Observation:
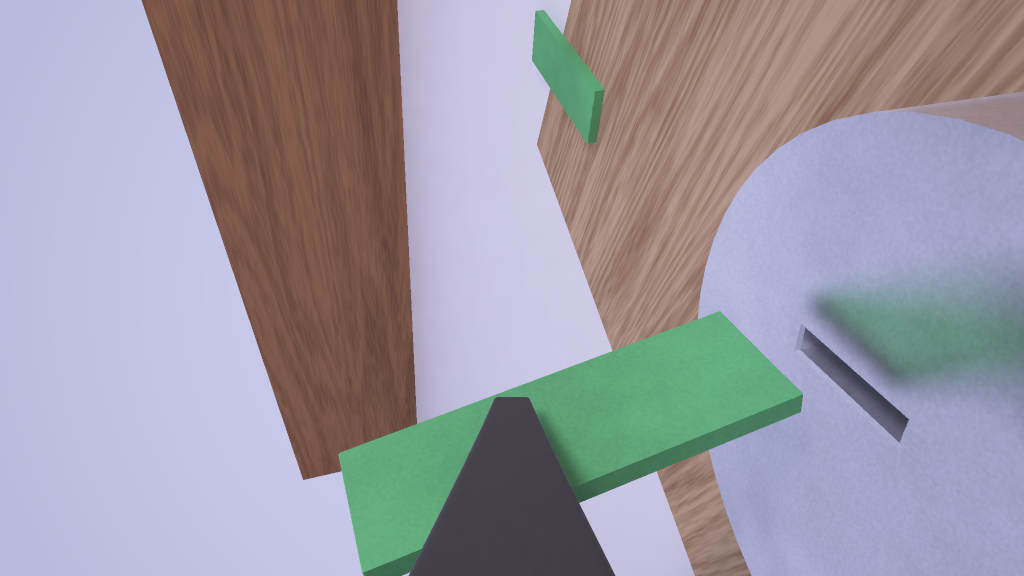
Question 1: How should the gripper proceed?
Tilt the held panel's back end 8 degrees toward the top of the picture and 5 degrees nearer to the camera, pivoting on its leading end. Shift the held panel 7.8 mm toward the bottom of the picture and 8.5 mm nearer to the camera. Then slide it straight in.
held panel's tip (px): [758, 358]
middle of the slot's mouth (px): [846, 381]
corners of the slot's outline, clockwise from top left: [802, 328], [905, 420], [896, 443], [797, 350]
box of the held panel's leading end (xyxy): [720, 310, 803, 411]
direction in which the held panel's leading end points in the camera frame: [0.93, -0.32, 0.18]
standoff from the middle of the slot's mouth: 10.4 mm
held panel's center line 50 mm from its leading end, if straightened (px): [507, 414]
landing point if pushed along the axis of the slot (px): [805, 347]
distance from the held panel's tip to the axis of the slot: 11.6 mm
